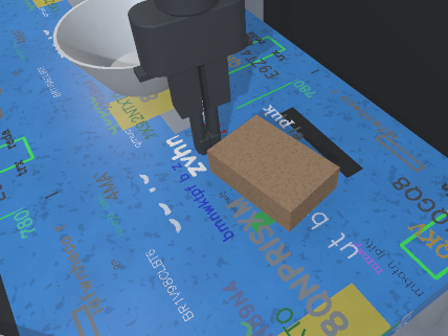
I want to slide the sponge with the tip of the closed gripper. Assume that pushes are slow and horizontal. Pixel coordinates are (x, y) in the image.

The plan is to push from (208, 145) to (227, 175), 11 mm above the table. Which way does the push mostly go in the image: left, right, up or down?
down

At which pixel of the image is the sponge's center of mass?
(271, 169)

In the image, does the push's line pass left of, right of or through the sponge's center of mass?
Left of it

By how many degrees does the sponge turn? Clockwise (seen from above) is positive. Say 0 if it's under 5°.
-21
